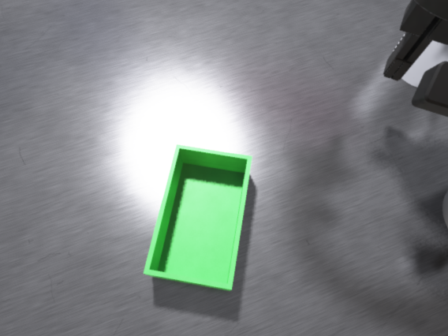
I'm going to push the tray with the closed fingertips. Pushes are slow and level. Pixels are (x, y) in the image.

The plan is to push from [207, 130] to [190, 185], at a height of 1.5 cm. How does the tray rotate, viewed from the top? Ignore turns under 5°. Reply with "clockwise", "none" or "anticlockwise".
anticlockwise
